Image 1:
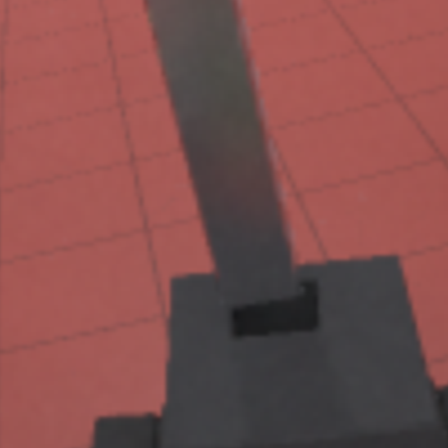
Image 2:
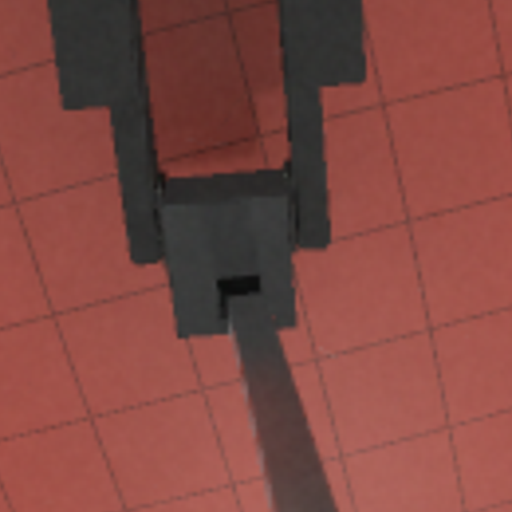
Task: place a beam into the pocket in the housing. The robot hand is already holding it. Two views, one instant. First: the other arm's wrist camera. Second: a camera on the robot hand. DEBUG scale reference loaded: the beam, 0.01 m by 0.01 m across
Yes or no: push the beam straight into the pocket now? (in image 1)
No. Swing the beam's back end 6 degrees to the right, pivoting on its tip. Move the beam 1.5 mm to the right and 3.6 mm toward the viewer. Then push it straight in.
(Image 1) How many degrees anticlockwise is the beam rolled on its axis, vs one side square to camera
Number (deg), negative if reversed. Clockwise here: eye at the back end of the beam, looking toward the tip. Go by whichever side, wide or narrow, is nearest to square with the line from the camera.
-6
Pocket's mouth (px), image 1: [275, 307]
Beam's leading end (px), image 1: [261, 279]
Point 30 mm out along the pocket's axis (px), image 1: [253, 92]
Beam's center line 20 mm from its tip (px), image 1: [228, 145]
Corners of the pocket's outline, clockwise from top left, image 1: [232, 287], [314, 279], [321, 327], [234, 335]
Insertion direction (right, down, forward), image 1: [0.09, 0.92, 0.38]
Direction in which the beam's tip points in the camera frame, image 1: [0.19, 0.89, 0.41]
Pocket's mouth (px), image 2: [240, 297]
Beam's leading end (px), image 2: [247, 313]
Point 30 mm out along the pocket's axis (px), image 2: [238, 350]
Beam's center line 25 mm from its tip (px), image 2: [258, 354]
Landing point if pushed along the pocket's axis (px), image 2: [247, 310]
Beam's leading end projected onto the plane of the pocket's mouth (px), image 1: [262, 292]
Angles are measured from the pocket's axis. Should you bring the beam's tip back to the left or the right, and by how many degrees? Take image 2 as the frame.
The right, 6°
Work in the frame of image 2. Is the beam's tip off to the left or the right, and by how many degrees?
The left, 6°
